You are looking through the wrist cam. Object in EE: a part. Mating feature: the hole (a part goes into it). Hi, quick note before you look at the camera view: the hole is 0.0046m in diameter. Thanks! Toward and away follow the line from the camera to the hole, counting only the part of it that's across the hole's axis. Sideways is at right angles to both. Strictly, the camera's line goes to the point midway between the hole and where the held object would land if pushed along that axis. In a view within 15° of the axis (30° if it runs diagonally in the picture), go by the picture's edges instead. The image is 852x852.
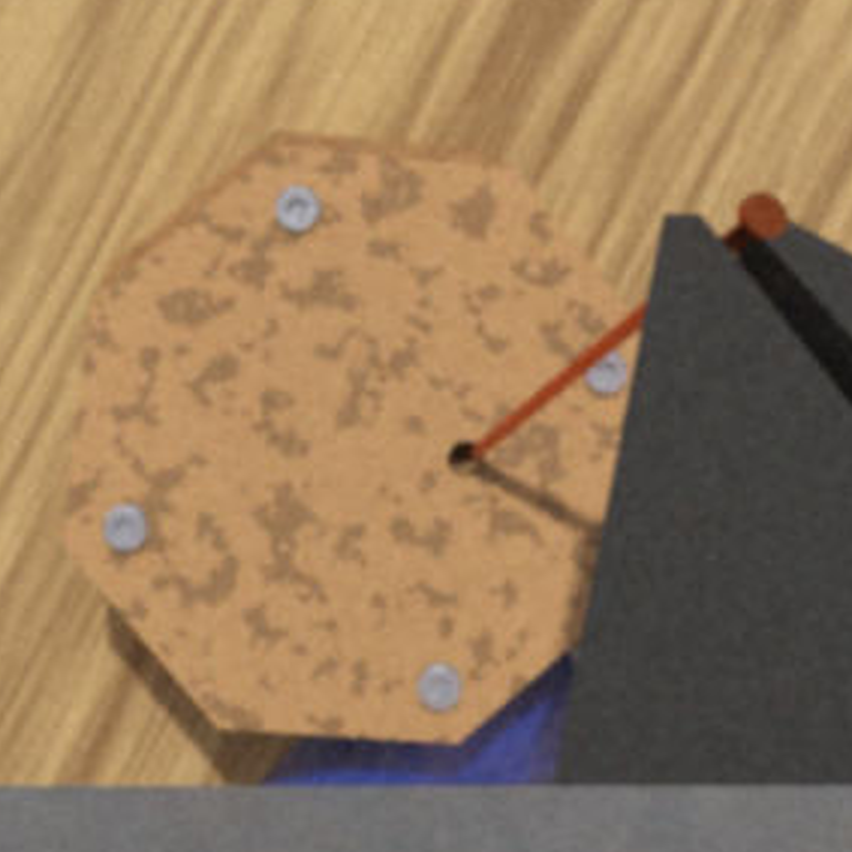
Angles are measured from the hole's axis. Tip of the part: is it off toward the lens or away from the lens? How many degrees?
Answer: Away from the lens, 22°

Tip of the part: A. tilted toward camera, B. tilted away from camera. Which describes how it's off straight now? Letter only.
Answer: B

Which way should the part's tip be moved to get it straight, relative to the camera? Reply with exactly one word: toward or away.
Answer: toward

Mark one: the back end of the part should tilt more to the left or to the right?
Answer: left

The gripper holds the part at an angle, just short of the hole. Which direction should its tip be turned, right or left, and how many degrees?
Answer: Right, 22 degrees

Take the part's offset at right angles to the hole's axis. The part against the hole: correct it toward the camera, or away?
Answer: away

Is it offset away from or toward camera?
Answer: Toward

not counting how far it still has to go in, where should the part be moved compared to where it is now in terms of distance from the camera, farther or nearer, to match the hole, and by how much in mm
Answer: farther, 0.8 mm

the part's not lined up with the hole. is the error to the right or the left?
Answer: to the right
